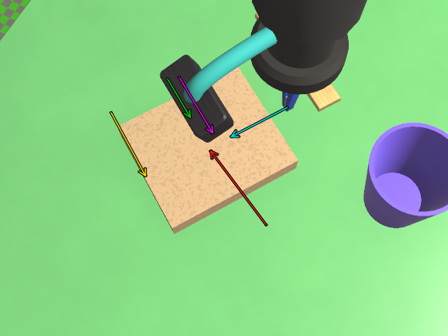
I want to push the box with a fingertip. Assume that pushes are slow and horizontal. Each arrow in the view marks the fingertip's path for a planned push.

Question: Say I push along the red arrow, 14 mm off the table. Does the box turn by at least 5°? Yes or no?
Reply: No
